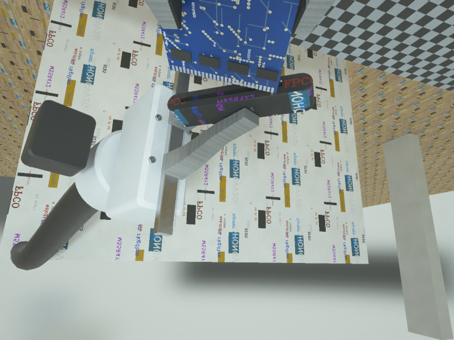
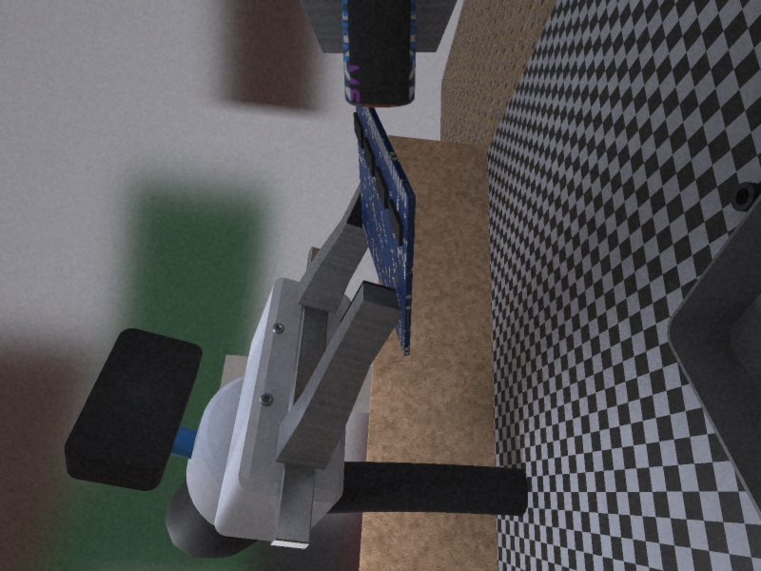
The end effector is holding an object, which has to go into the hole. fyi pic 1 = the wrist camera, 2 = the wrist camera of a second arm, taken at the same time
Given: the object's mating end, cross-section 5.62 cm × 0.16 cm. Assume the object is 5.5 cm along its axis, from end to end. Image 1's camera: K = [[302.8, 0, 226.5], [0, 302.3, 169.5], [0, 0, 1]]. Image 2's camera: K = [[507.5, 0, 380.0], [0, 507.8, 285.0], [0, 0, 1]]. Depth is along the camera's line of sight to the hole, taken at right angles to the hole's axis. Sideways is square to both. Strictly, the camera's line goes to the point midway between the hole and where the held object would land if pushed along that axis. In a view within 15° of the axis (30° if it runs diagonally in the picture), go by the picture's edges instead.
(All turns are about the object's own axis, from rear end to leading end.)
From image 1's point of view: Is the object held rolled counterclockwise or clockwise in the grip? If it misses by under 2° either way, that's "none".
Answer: Clockwise
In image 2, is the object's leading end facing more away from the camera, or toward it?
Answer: Toward
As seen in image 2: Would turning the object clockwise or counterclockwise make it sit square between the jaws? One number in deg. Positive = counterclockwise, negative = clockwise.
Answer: -12.9
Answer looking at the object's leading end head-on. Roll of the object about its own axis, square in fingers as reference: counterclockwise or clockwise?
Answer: Counterclockwise
